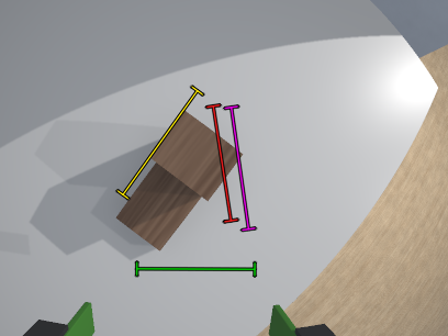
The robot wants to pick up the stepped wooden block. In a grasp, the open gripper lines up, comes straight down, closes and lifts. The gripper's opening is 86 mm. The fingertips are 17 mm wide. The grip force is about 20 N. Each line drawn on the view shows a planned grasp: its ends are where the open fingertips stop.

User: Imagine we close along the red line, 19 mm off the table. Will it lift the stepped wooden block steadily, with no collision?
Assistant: No.
